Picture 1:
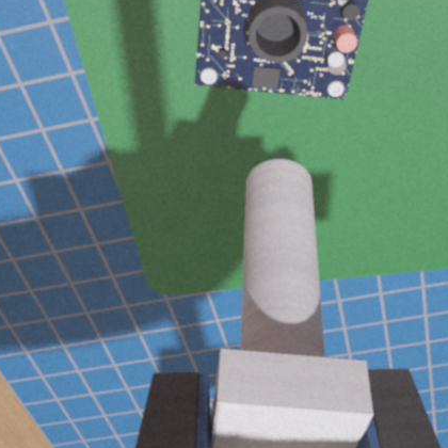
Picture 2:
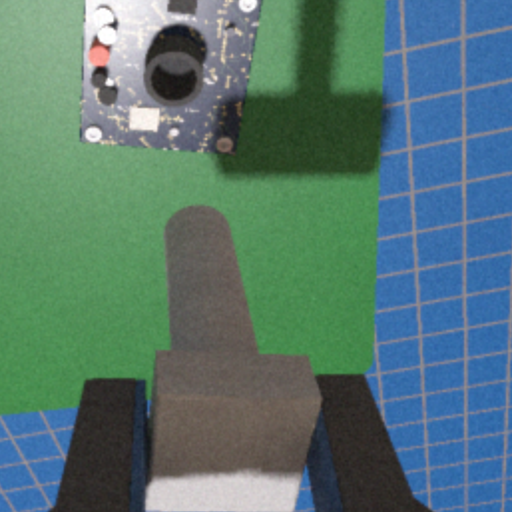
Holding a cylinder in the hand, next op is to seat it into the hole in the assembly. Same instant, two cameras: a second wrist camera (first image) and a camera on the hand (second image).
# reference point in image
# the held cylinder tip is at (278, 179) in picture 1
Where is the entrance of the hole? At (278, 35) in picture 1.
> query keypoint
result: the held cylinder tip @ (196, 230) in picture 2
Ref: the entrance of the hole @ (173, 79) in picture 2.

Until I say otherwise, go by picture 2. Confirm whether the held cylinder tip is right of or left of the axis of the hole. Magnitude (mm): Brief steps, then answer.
Tip at (196, 230), hole at (173, 79)
Gap along the axis ≈ 89.8 mm
Pushed straight in, it lands at (186, 76)
Its miss has a component of 12.8 px right
Scale that way ≈ 2.82 px/mm
Offset = 12.8 / 2.82 = 4.5 mm
=> 4.5 mm right

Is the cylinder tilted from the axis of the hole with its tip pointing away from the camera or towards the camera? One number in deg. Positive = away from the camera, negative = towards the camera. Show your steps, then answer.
If it were straight, the cylinder would be seen about 37° from end-on
It's seen about 31° from end-on
Its tail end leans 37 - 31 = 6° towards the camera, so its tip points away from the camera
=> 6

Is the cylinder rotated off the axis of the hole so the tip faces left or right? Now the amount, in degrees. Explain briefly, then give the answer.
Tip at (196, 230)
50 mm back along its center line: (217, 373)
If it were straight, that would be at (207, 396)
The difference has a component of 11.0 px right
At about 5.49 px/mm, that's 11.0 / 5.49 = 2.0 mm
Its tail end leans asin(2.0 / 50) = 2° that way, so its tip points left
=> 2° left

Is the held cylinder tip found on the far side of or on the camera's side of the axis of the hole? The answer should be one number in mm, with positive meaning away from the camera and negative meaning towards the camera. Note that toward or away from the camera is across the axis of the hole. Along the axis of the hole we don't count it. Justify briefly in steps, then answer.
Picture 2: tip at (196, 230), hole at (173, 79)
Picture 1: tip at (278, 179), hole at (278, 35)
Let g be the gap along the axis, d the offset away from picture 2's camera, and s the offset to the right in picture 2
s ≈ 4.5 mm
In picture 2 it looks 36.5 mm out along the axis: 0.42 g + 0.91 d - 0.02 s = 36.5
In picture 1 it looks 34.9 mm out along the axis: 0.38 g - 0.92 d - 0.11 s = 34.9
Solving: g = 90.0 mm, d = -1.3 mm
=> -1.3
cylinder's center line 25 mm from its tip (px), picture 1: (280, 254)
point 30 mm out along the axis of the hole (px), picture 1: (283, 71)
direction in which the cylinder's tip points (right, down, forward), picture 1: [0.02, -0.67, 0.74]
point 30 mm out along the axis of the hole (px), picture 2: (175, 120)
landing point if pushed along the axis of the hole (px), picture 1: (265, 39)

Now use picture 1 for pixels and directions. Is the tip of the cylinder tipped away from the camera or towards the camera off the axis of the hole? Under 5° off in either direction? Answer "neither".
towards

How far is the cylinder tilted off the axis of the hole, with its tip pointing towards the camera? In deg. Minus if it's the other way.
6
